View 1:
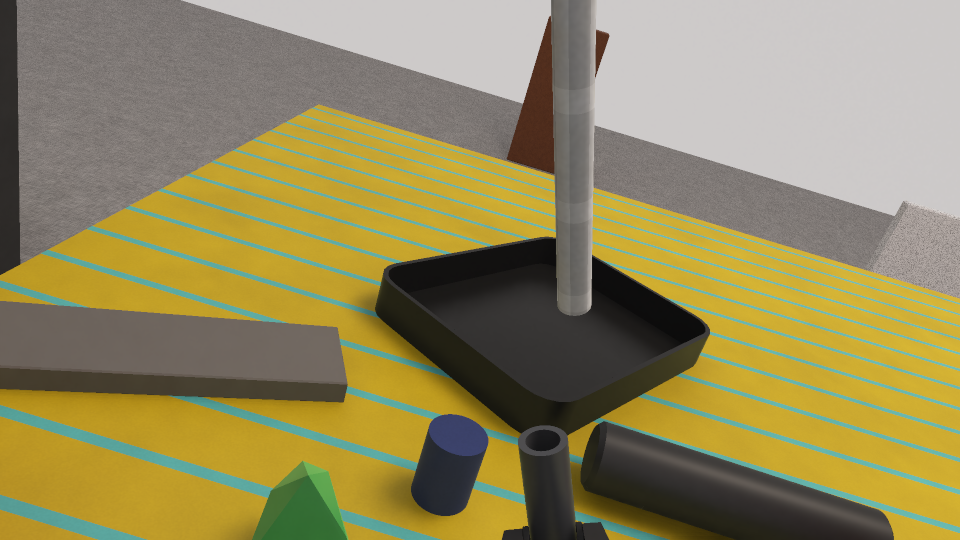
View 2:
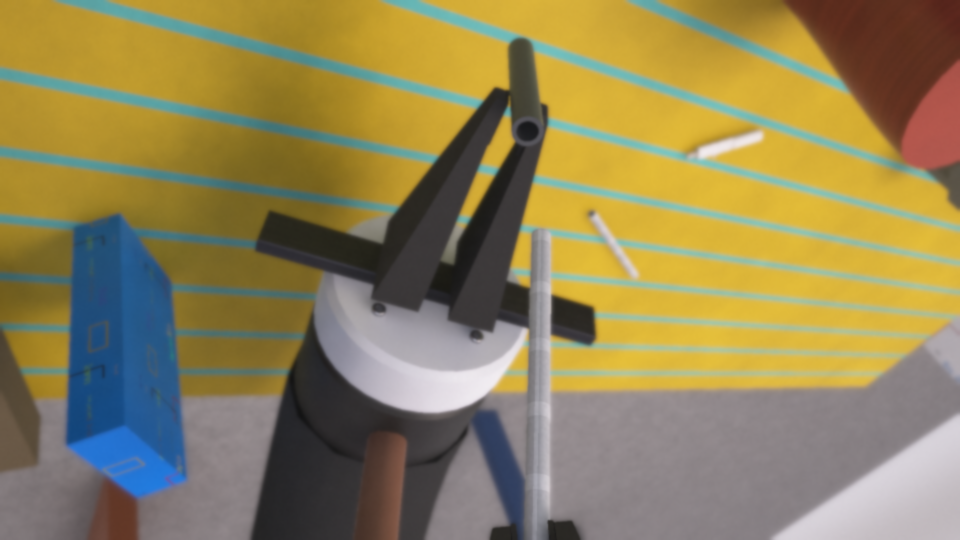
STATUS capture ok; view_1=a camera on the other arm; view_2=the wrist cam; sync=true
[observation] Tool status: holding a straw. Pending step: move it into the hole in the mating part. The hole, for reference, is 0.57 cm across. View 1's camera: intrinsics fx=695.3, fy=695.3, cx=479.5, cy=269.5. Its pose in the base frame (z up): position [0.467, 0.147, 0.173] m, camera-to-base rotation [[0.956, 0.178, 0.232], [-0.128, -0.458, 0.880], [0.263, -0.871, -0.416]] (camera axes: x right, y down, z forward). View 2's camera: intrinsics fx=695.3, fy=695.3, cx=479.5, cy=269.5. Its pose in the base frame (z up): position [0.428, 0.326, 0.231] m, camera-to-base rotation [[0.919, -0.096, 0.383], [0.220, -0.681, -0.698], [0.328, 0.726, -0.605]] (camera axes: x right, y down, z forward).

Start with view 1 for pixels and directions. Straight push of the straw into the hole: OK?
No. Swing the straw's tail end 3° to the left and 15° further from the camera, pivoting on its tip. Shift the straw 6.4 mm to the left and 9.2 mm further from the camera. Then slide it straight in.
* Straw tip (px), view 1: [574, 304]
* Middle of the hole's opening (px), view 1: [542, 440]
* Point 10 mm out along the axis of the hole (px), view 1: [536, 386]
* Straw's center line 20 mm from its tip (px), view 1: [573, 172]
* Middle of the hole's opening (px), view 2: [527, 131]
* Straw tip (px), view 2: [541, 234]
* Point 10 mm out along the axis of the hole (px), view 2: [529, 151]
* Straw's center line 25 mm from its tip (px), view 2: [539, 329]
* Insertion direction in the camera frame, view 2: [0.01, -0.63, 0.78]
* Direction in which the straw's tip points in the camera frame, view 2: [0.06, -0.81, 0.59]
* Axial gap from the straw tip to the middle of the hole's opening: 27.9 mm
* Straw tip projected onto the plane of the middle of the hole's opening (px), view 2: [535, 170]
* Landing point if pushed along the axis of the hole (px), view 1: [588, 475]
